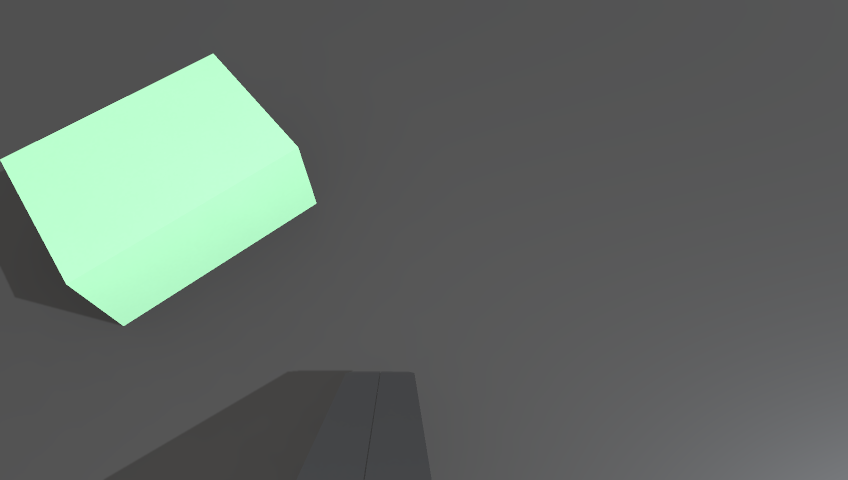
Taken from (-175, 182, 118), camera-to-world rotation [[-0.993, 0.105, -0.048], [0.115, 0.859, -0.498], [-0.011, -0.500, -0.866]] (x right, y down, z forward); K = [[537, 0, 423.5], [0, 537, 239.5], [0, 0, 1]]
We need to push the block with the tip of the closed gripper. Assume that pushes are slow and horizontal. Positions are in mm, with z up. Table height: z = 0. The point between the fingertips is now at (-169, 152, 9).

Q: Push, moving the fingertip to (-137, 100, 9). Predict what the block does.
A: It slides, and turns counterclockwise by about 10° (seen from above).
